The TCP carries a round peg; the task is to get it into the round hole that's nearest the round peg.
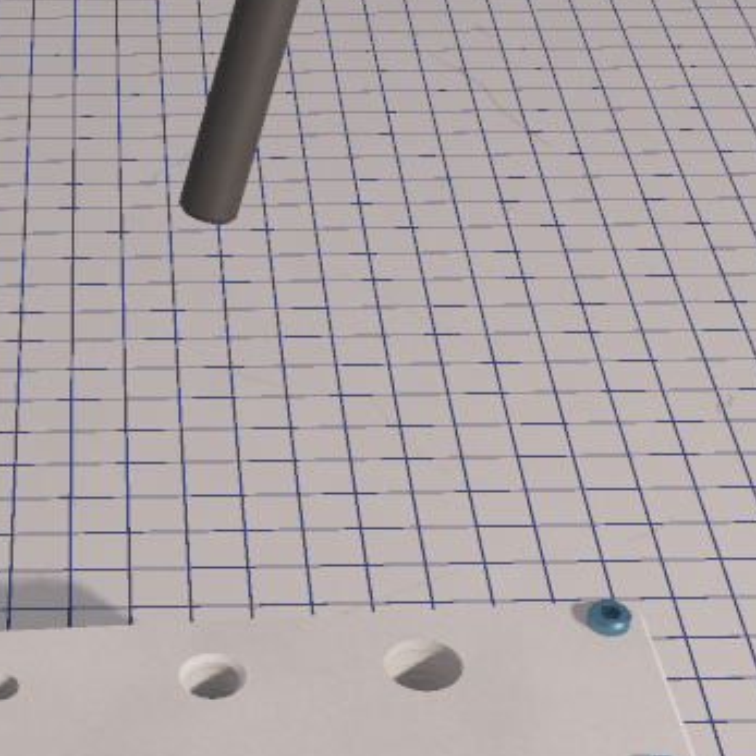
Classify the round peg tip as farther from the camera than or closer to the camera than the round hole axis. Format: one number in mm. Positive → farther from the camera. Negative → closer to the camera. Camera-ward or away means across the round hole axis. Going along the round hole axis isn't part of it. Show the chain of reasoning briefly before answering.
Tip at (205, 216), round hole at (212, 675)
Gap along the axis ≈ 75.4 mm
Pushed straight in, it lands at (202, 690)
Its miss has a component of 14.8 px closer to the camera
Scale that way ≈ 4.89 px/mm
Offset = 14.8 / 4.89 = 3.0 mm
=> -3.0
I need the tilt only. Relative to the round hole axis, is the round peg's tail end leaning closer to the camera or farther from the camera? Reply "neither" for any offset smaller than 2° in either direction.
farther
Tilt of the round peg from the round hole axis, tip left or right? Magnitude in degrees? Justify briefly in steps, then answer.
Tip at (205, 216)
20 mm back along its center line: (249, 61)
If it were straight, that would be at (207, 70)
The difference has a component of 43.0 px right
At about 8.41 px/mm, that's 43.0 / 8.41 = 5.1 mm
Its tail end leans asin(5.1 / 20) = 15° that way, so its tip points left
=> left, 15°
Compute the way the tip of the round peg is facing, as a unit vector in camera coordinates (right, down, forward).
[-0.26, 0.93, 0.25]
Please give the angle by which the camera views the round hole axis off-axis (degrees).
49°
